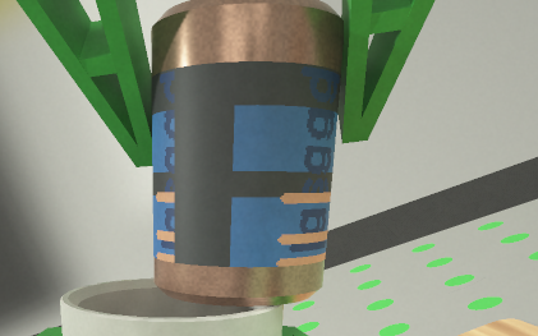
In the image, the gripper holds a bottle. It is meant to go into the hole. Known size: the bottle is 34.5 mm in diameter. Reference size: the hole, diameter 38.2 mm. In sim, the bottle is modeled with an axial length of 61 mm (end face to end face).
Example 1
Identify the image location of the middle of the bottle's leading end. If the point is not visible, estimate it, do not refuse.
(237,291)

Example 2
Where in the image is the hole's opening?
(172,294)

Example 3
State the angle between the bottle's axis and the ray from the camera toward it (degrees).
80°

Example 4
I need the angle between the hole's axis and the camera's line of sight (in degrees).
79°

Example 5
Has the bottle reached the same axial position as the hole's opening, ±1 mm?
yes

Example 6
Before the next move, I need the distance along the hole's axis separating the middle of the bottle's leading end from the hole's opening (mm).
0 mm

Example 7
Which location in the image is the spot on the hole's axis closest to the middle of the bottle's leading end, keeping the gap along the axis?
(172,294)

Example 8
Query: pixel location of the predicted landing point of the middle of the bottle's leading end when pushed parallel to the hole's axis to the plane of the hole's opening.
(236,292)

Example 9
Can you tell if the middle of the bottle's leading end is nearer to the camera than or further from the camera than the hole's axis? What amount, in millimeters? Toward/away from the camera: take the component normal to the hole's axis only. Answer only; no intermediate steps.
further, 4 mm

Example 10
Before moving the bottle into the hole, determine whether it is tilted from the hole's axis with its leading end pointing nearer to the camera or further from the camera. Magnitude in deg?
0°
